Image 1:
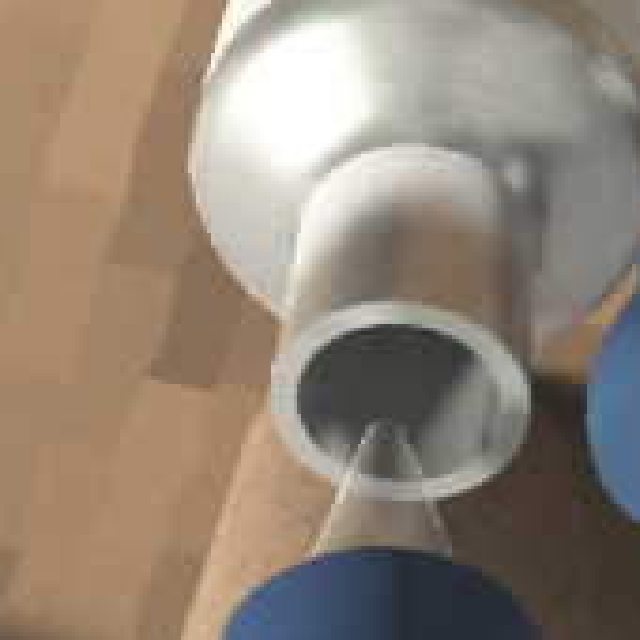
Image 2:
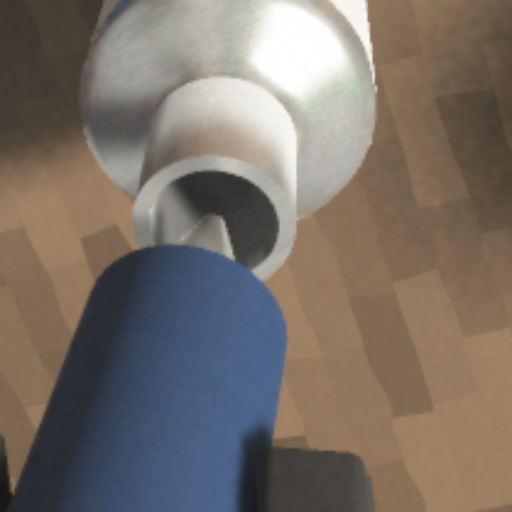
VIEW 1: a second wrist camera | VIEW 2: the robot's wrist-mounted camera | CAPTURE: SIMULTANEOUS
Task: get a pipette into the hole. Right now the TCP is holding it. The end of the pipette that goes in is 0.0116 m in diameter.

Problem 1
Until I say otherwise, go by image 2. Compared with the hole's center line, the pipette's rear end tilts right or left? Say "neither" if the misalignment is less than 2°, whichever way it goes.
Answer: Left

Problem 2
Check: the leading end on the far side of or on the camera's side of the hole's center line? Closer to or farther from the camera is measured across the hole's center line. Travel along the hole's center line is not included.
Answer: Camera's side

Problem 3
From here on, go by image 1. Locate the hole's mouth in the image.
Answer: (399, 404)

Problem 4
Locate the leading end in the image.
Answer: (385, 433)

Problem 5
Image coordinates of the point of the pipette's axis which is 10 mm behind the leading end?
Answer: (382, 566)

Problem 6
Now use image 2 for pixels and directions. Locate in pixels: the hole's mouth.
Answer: (213, 225)

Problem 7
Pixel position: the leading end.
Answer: (213, 223)

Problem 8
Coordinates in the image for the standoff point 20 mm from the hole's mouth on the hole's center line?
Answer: (199, 361)

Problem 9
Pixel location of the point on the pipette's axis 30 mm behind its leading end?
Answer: (155, 444)

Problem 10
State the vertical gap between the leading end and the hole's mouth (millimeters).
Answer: 1.5 mm

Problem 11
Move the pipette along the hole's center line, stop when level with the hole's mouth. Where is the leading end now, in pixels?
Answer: (213, 214)

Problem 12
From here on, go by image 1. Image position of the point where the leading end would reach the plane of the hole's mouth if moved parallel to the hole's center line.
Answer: (387, 416)

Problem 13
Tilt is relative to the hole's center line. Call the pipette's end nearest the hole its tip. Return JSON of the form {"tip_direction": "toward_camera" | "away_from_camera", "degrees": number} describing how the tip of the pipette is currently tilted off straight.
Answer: {"tip_direction": "toward_camera", "degrees": 3}

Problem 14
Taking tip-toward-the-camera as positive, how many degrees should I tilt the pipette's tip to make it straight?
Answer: -3 degrees
